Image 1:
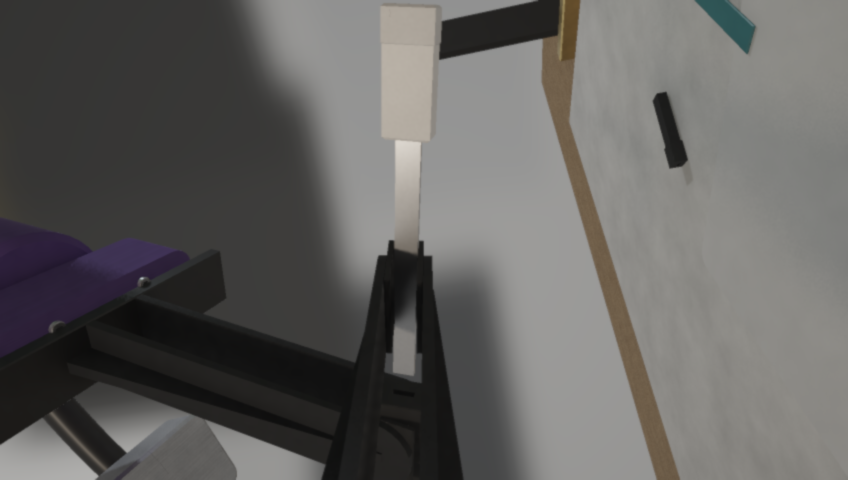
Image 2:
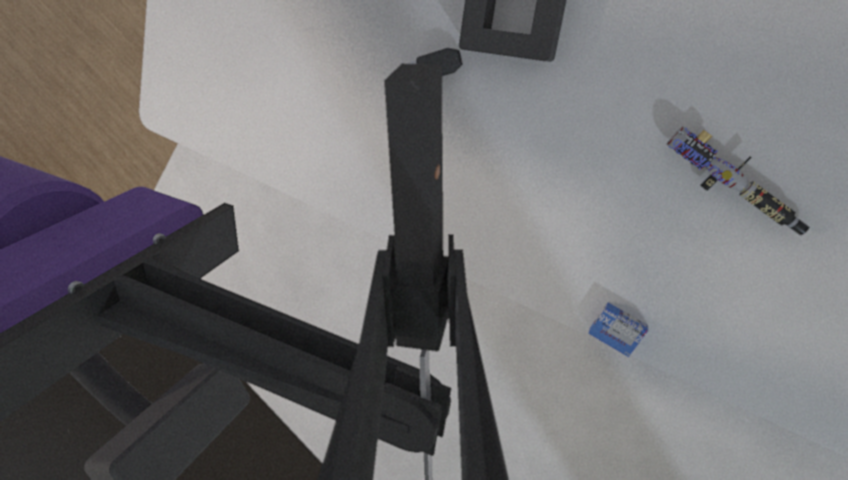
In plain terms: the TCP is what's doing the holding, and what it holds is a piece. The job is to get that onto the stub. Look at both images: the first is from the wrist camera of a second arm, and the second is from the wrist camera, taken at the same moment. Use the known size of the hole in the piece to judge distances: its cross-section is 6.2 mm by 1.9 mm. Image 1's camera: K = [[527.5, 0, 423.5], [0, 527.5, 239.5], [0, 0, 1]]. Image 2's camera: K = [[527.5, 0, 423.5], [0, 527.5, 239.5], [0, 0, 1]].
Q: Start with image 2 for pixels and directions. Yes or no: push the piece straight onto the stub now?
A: Yes. It's lined up and straight, so push it straight on.
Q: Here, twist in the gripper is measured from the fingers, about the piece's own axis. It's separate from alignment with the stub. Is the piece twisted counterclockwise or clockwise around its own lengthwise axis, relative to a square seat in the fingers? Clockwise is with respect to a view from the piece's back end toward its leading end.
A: clockwise
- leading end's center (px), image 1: (403, 393)
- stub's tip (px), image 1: (403, 372)
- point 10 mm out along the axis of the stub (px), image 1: (403, 401)
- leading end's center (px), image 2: (423, 329)
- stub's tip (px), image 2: (424, 349)
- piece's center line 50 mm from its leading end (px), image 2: (417, 151)
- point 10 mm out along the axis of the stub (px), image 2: (423, 321)
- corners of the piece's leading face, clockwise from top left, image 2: (409, 308), (449, 313), (439, 353), (394, 347)
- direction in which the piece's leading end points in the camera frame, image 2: [0.03, 0.85, 0.52]
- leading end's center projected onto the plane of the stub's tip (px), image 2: (424, 349)
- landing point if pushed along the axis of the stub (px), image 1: (404, 372)
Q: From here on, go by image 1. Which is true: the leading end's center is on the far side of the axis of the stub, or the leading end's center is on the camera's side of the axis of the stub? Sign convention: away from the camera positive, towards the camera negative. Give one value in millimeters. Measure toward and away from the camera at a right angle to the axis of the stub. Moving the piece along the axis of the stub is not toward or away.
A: 0.0
